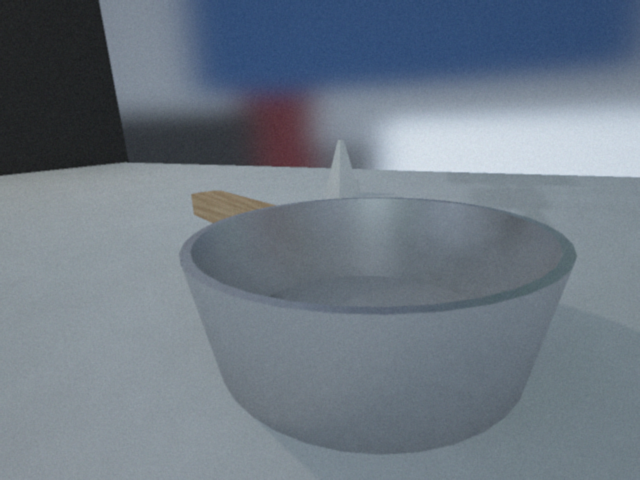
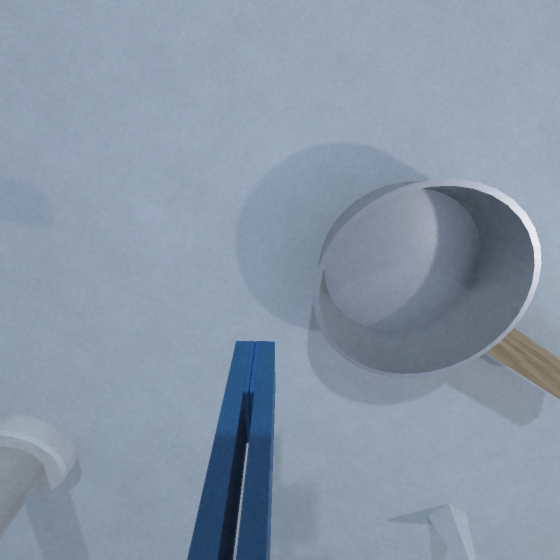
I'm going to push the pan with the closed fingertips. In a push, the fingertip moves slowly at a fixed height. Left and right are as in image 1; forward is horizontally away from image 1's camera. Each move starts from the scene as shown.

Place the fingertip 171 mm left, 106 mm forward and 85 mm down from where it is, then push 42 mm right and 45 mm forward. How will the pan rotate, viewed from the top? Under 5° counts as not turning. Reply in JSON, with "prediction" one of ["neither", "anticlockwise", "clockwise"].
{"prediction": "clockwise"}

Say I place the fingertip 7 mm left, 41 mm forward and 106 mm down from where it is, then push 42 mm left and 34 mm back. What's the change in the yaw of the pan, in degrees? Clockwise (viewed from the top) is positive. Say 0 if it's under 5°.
28

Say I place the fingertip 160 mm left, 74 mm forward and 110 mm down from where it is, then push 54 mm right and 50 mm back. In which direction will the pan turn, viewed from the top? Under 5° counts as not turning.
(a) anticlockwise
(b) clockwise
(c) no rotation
a

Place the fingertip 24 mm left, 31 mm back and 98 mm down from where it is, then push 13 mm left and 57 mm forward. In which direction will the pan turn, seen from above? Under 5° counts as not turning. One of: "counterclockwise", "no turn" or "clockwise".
counterclockwise

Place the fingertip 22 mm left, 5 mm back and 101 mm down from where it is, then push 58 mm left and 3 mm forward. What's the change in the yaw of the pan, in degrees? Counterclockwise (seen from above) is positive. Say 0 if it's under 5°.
-23

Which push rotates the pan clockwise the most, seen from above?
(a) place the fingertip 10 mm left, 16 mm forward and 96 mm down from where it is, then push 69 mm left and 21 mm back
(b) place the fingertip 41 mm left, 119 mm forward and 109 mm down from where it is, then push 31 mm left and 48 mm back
(a)

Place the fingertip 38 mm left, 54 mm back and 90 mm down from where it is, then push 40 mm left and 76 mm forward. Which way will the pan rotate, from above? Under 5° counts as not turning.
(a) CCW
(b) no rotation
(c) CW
b

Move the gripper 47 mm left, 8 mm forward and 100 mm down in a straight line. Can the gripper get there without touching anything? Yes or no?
No

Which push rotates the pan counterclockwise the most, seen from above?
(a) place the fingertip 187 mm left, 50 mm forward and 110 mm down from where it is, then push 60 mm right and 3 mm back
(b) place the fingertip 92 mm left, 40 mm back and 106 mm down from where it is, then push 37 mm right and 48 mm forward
(b)

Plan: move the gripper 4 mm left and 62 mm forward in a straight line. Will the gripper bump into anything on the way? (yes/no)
no

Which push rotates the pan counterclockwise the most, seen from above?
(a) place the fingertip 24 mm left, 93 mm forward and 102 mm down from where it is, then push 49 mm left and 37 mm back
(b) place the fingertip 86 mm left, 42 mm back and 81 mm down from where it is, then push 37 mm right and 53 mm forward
(b)

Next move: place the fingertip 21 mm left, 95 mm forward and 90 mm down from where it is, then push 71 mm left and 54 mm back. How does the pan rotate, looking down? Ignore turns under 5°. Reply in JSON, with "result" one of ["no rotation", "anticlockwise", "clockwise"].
{"result": "no rotation"}

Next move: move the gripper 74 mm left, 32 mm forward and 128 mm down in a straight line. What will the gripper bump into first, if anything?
The pan

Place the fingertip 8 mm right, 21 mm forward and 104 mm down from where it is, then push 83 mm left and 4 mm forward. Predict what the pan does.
It slides, and turns clockwise by about 15° (seen from above).
